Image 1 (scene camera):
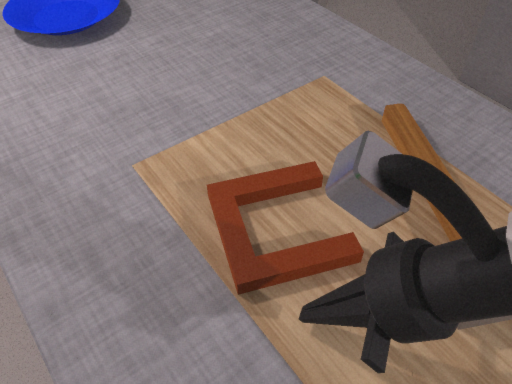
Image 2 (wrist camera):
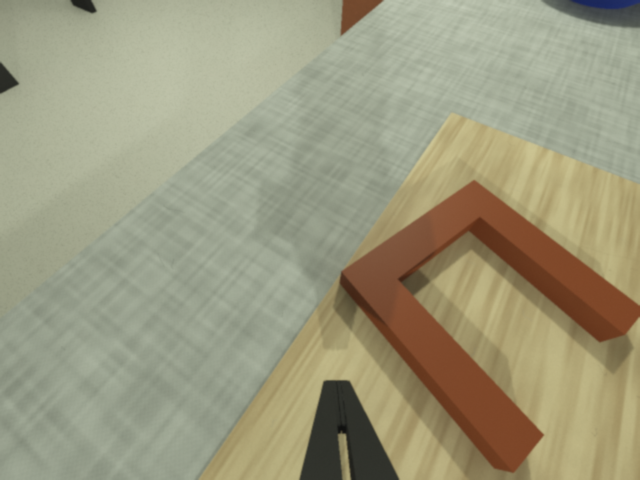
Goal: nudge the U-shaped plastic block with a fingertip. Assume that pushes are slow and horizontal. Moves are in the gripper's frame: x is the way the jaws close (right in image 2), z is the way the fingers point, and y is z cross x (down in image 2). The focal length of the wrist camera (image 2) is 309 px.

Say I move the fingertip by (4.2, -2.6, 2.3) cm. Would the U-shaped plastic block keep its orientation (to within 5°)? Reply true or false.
true
